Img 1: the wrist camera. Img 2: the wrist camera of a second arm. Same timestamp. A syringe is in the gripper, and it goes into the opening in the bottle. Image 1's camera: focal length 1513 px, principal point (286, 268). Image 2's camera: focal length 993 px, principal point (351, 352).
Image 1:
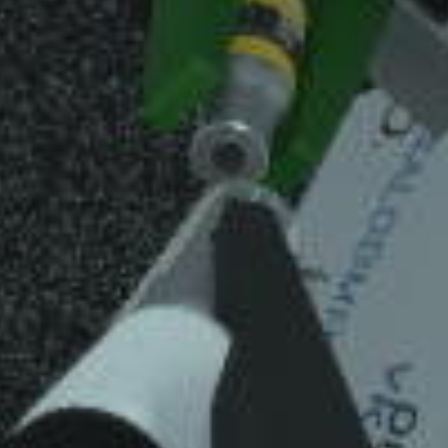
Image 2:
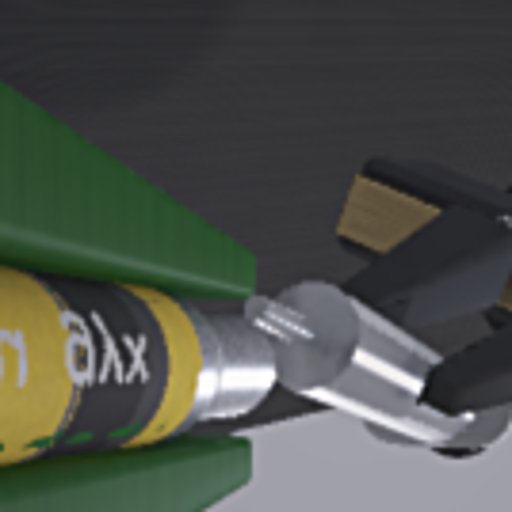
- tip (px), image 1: (265, 196)

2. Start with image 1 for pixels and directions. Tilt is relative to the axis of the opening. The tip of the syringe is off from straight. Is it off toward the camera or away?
away

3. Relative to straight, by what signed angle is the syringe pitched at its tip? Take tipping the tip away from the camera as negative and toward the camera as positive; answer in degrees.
-9°
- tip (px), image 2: (255, 308)
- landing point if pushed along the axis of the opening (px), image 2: (238, 306)
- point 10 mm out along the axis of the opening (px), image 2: (262, 364)
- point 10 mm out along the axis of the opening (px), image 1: (220, 190)

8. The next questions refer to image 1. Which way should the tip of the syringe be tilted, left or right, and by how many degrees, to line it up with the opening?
Left, 7 degrees

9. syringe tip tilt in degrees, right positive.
7
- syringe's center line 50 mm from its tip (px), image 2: (393, 380)
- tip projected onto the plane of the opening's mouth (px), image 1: (268, 181)
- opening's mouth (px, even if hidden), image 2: (228, 364)

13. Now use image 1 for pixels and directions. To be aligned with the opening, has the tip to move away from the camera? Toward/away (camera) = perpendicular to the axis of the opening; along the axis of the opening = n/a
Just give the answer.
no

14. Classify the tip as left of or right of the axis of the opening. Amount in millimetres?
right, 6.6 mm

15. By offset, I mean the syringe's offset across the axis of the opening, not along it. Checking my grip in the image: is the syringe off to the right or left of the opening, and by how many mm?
Right, 6.6 mm
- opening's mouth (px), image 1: (228, 158)

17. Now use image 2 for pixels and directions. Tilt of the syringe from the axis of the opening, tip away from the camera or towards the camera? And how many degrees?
away, 5°

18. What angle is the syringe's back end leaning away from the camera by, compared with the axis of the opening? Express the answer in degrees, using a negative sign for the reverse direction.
-5

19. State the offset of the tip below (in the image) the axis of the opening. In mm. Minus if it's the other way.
-6.9

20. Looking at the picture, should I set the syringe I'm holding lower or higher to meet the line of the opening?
lower
